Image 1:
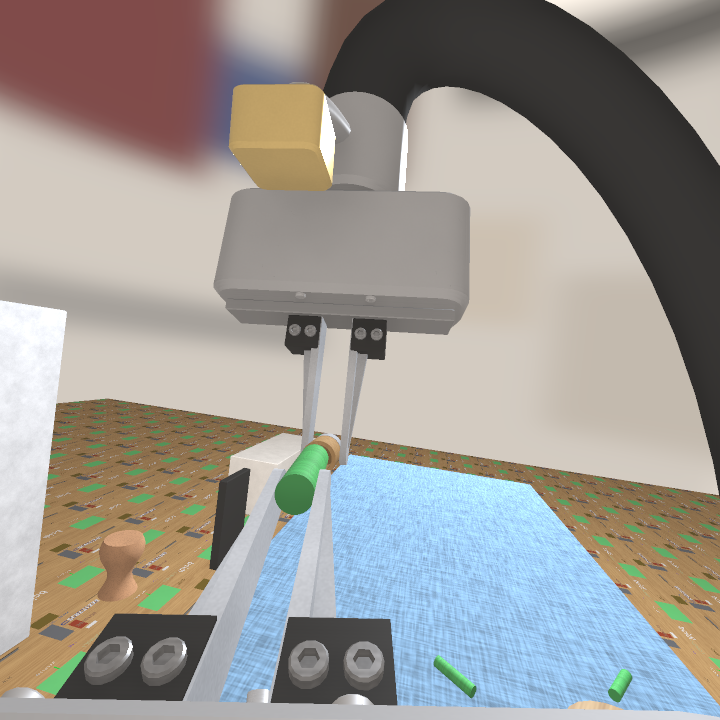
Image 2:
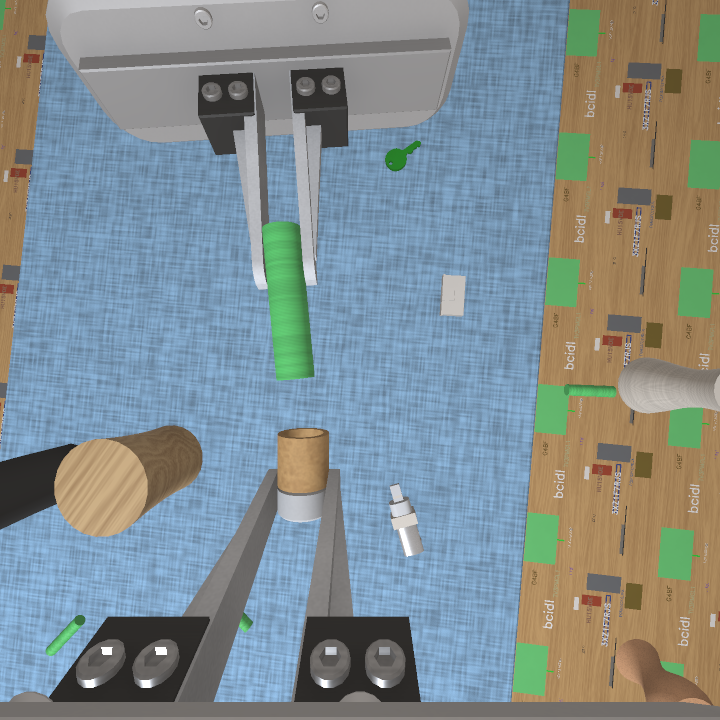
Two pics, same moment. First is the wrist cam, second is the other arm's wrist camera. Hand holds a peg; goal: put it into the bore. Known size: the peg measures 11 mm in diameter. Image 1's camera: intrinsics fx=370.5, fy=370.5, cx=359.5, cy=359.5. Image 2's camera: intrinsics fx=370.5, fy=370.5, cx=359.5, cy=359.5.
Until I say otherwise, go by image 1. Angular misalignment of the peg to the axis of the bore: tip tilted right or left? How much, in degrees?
Left, 5°

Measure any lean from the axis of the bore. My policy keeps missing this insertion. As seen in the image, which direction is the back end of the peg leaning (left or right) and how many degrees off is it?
Right, 5 degrees

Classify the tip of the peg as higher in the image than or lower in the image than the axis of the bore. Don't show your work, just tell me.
Higher

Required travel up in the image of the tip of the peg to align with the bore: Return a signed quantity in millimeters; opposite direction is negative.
-3.7

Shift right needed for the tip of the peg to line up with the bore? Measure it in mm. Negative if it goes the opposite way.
-1.9

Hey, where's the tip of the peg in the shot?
[314, 458]

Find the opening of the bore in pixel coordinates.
[318, 458]

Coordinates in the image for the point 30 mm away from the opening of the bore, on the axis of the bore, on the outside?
[300, 476]

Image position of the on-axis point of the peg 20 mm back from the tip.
[306, 471]

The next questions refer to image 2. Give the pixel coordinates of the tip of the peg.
[295, 378]

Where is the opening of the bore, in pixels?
[303, 432]

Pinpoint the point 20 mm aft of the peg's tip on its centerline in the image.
[289, 309]

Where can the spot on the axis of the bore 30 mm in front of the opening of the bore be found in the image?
[303, 333]

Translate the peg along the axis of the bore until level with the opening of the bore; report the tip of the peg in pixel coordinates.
[296, 435]

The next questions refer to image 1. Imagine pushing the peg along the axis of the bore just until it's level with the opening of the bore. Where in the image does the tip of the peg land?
[322, 450]

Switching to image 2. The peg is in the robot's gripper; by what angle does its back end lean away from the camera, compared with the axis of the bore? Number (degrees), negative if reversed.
1

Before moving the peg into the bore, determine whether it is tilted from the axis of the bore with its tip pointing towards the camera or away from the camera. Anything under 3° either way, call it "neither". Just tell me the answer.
neither

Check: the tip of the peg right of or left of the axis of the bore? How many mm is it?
Left, 2.2 mm

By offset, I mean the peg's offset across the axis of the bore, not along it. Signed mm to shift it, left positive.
-2.2 mm
